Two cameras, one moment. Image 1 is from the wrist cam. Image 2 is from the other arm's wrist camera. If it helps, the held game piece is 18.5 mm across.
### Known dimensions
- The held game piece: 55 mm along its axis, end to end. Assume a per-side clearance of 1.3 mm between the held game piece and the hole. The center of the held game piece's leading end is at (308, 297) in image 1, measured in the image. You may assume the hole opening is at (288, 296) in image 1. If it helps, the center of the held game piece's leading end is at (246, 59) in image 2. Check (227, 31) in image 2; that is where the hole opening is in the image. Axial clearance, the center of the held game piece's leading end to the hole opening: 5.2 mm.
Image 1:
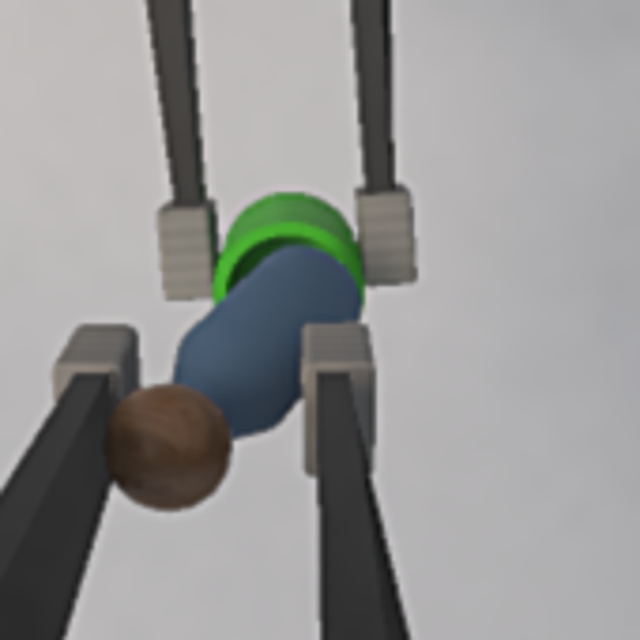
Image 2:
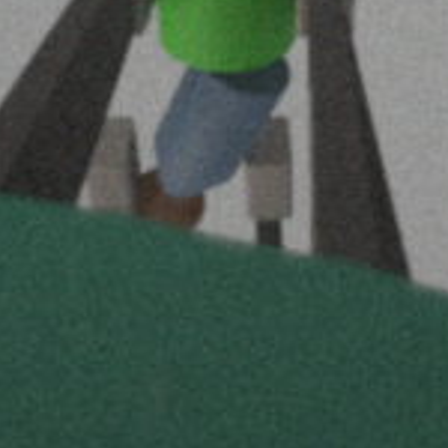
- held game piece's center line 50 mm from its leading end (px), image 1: (155, 460)
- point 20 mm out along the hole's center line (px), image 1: (286, 338)
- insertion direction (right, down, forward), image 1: [0.00, -0.22, 0.98]
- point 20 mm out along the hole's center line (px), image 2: (231, 116)
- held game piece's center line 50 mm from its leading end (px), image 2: (163, 209)
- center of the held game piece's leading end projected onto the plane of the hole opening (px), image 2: (245, 35)
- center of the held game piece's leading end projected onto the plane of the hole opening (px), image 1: (308, 287)
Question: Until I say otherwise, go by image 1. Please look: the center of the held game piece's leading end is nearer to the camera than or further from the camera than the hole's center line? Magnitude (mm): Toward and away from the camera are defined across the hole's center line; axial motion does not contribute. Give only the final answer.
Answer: nearer, 1.5 mm
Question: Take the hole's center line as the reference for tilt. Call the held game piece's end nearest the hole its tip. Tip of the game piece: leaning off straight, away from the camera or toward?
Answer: Toward
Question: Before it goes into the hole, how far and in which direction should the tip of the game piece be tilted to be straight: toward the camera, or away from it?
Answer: 9° away from the camera
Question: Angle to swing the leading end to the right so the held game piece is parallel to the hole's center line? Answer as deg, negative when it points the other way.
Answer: -22
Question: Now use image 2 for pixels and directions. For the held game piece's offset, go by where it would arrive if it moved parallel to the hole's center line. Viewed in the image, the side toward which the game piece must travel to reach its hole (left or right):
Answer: Left
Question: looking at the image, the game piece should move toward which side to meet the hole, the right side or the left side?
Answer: the left side
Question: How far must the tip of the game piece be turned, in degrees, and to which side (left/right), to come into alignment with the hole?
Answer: 22 degrees, left
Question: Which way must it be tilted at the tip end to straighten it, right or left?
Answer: left
